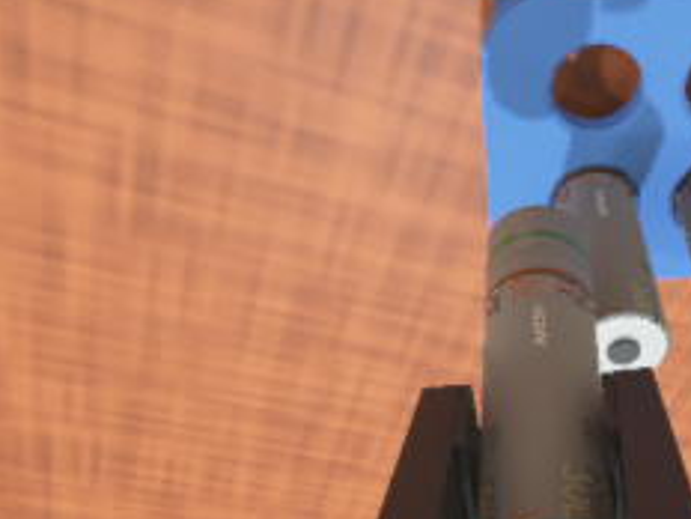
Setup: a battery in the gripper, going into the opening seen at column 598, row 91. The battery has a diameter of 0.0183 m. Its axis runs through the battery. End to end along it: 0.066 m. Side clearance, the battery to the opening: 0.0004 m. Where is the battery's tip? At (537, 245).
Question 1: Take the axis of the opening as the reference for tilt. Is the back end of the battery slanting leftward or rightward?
It slants leftward.
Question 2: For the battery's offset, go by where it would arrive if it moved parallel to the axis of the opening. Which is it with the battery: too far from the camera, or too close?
Too far from the camera, 8 mm.
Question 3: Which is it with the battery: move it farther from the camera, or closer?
Move it closer to the camera, 8 mm.
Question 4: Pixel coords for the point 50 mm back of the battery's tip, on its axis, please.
(544, 467)
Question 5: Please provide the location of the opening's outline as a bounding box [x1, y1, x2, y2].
[551, 46, 644, 133]
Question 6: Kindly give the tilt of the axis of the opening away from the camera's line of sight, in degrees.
29°
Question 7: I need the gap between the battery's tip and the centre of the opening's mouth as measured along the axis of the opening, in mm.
36 mm
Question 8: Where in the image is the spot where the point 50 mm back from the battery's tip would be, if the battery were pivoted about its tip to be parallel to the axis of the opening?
(562, 465)
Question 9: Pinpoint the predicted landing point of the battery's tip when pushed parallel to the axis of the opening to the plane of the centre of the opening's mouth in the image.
(525, 140)
